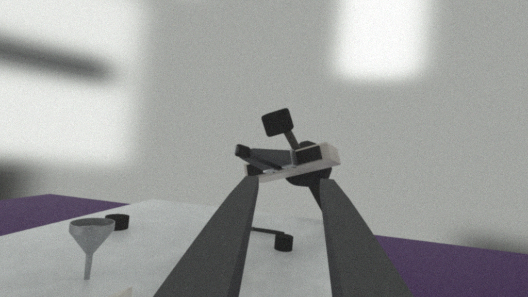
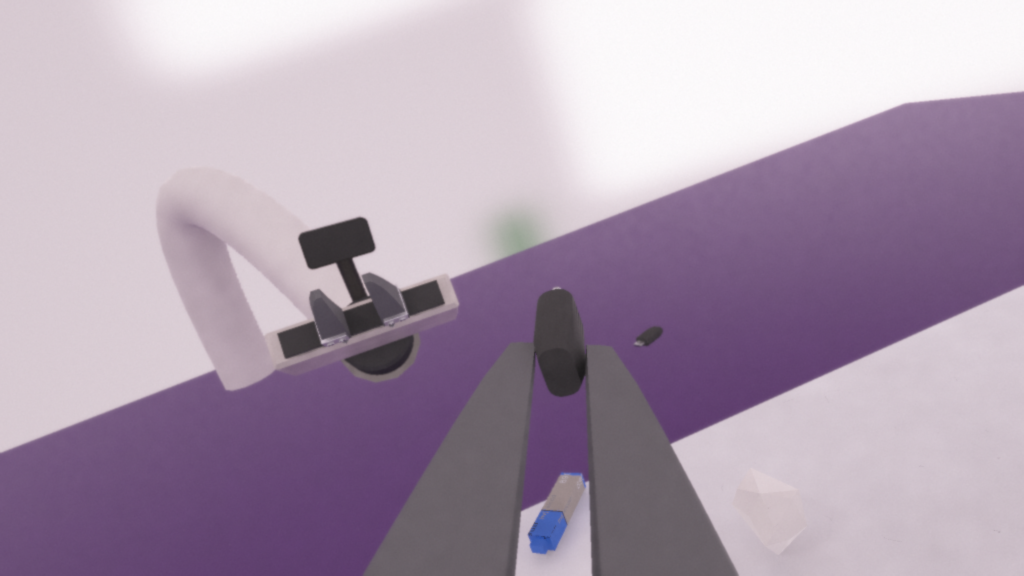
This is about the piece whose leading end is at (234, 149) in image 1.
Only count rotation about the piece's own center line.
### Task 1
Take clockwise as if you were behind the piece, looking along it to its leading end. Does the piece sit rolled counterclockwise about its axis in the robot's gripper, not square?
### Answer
Yes

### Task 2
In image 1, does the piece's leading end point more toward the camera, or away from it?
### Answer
Toward

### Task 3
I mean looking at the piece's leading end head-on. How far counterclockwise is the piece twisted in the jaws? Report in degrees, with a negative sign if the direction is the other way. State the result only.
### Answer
-19

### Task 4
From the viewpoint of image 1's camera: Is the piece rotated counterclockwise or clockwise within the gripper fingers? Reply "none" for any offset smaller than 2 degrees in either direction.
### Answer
Clockwise

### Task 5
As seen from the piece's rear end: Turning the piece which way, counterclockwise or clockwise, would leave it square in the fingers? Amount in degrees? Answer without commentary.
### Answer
Clockwise, 19 degrees
